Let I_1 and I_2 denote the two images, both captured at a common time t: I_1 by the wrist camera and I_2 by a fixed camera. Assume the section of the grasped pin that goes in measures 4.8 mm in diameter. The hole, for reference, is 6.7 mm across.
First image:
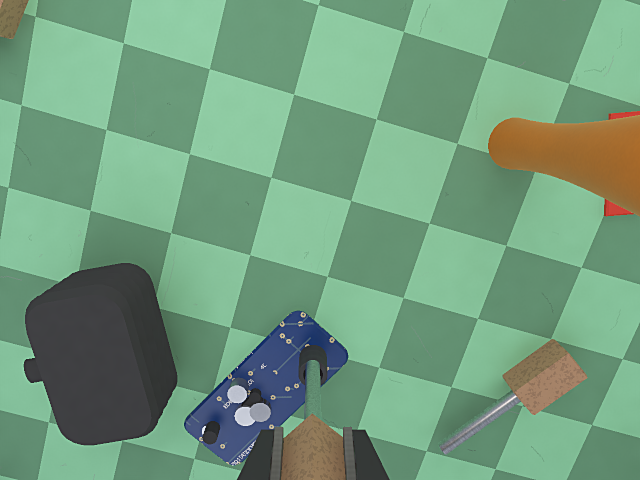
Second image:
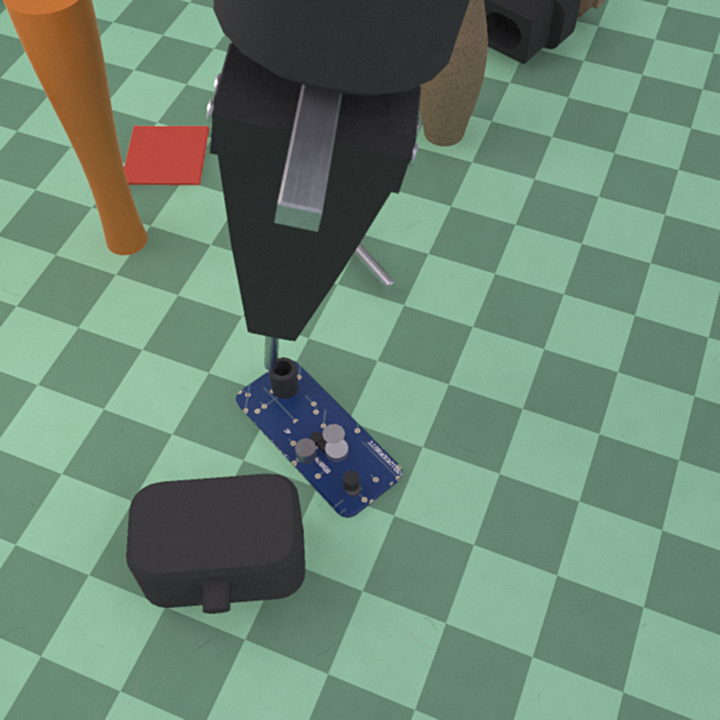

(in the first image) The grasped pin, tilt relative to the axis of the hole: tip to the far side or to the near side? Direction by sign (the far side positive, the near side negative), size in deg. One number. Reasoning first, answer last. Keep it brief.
If it were straight, the grasped pin would be seen about 27° from end-on
It's seen about 34° from end-on
Its back end leans 34 - 27 = 7° to the far side, so its tip points to the near side
=> -7
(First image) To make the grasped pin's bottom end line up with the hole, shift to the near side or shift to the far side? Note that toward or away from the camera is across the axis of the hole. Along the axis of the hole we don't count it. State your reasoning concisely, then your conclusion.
The first image: tip at (312, 365), hole at (312, 374)
The second image: tip at (270, 365), hole at (282, 368)
Let g be the gap along the axis, d the offset away from the first image's camera, and s the offset to the right in the first image
s ≈ -0.1 mm
In the first image it looks -3.0 mm out along the axis: 0.47 g + 0.88 d = -3.0
In the second image it looks 1.4 mm out along the axis: 0.56 g - 0.22 d + 0.8 s = 1.4
Solving: g = 1.1 mm, d = -4.0 mm
=> far side
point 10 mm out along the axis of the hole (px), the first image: (312, 390)
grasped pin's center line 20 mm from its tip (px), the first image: (312, 404)
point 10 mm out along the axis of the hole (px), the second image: (280, 352)
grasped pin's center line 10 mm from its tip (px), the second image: (271, 349)
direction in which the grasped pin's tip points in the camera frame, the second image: [-0.11, 0.55, 0.83]
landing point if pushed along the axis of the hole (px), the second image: (271, 367)
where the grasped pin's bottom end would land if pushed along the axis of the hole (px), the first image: (312, 363)
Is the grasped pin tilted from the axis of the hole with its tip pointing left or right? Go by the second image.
left
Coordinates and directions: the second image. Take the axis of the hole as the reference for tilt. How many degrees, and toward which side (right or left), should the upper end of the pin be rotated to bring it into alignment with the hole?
6° to the left
